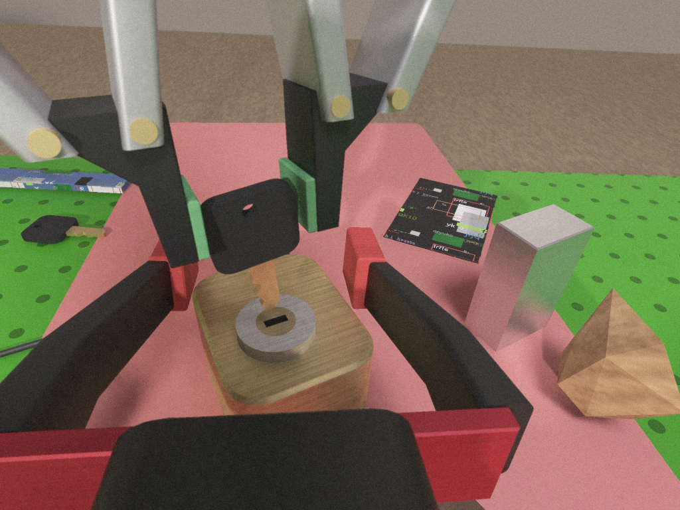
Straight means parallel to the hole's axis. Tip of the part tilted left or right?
Right
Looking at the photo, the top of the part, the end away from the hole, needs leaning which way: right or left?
right
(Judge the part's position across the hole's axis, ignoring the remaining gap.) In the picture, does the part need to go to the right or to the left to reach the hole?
It needs to go to the right.
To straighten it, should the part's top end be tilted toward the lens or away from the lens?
Away from the lens, 9.2 degrees.
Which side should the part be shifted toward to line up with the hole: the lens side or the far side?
the far side
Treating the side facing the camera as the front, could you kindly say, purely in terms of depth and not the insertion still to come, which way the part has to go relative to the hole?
Toward the back
